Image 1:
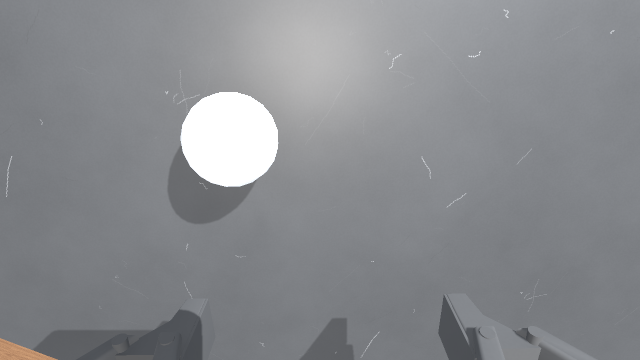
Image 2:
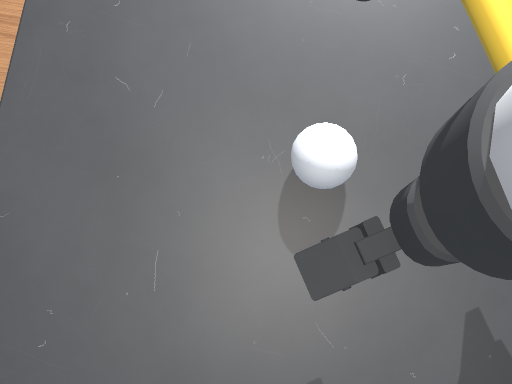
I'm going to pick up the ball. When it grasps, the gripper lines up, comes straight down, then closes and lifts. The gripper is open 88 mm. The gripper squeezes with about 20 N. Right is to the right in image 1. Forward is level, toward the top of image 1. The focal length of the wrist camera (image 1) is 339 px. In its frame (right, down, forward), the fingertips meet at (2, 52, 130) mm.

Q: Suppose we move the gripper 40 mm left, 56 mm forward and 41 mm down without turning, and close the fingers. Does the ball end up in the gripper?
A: Yes

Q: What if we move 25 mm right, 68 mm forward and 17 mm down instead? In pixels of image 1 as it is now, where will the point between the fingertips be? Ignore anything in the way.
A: (397, 131)
